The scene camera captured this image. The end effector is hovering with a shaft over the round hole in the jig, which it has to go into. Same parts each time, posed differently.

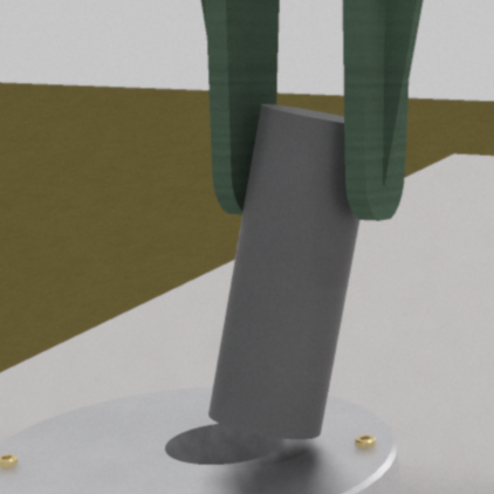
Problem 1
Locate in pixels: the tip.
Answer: (264, 423)
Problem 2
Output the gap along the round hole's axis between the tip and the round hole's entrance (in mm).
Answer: 6

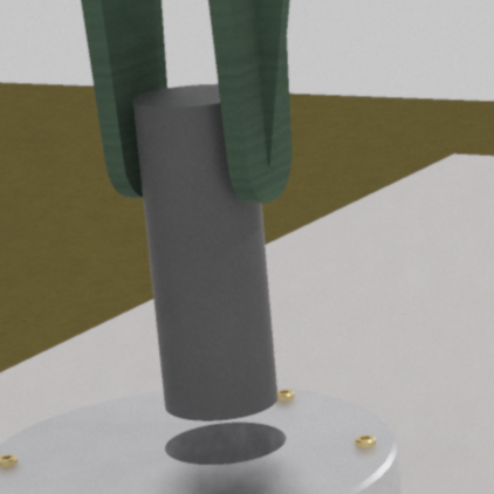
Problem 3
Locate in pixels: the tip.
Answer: (221, 401)
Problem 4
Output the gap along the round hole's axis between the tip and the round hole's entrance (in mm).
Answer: 10

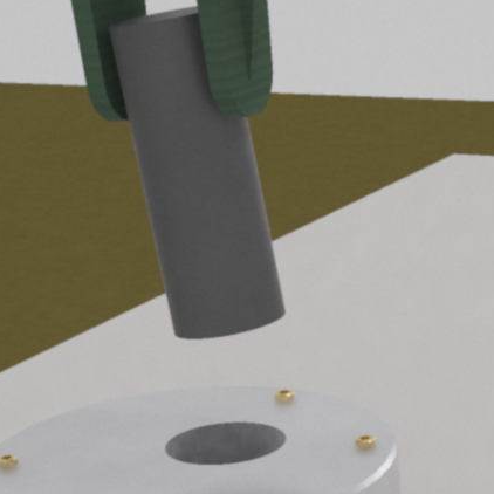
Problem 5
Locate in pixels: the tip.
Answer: (230, 322)
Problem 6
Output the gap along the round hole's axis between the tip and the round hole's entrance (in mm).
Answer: 28

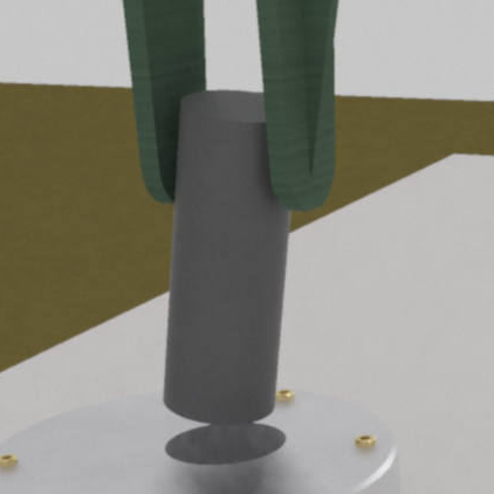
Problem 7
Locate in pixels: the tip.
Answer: (219, 402)
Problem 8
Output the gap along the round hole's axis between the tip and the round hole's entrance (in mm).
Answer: 8

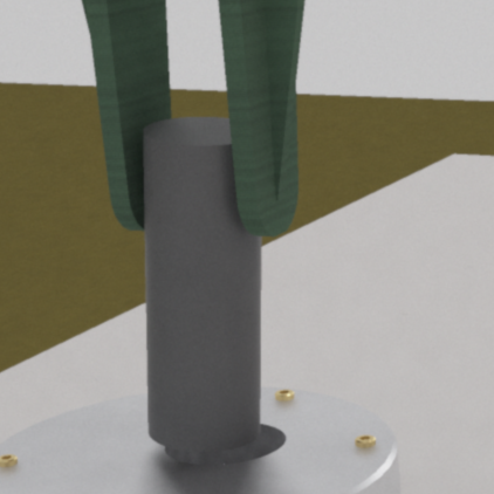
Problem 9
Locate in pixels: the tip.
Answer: (204, 430)
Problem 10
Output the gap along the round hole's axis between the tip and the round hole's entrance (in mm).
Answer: 3

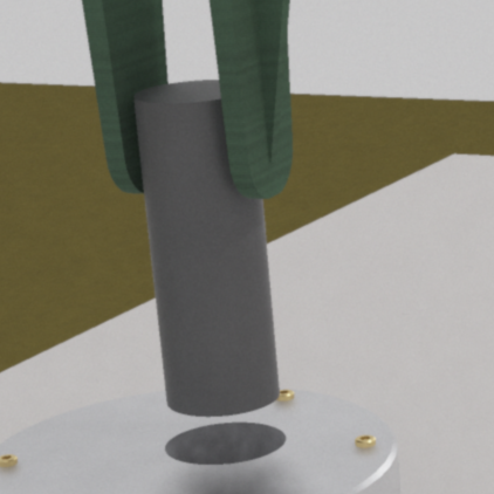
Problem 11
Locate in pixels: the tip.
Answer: (223, 397)
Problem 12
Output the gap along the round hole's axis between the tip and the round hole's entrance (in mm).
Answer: 11

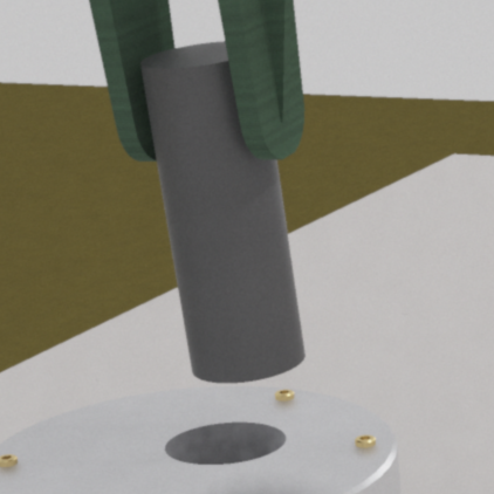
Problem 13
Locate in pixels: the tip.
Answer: (248, 362)
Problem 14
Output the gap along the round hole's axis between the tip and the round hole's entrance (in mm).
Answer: 20

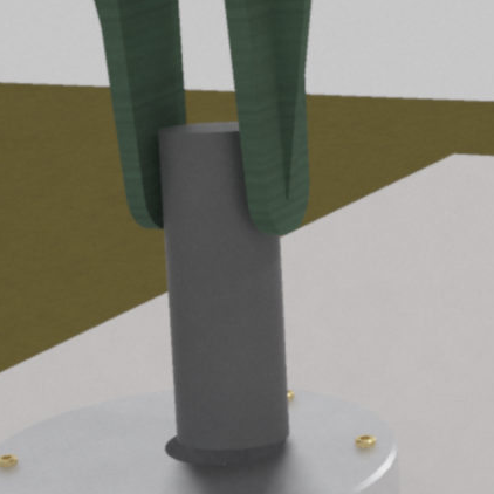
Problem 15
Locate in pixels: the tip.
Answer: (233, 436)
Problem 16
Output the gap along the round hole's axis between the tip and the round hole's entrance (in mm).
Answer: 2
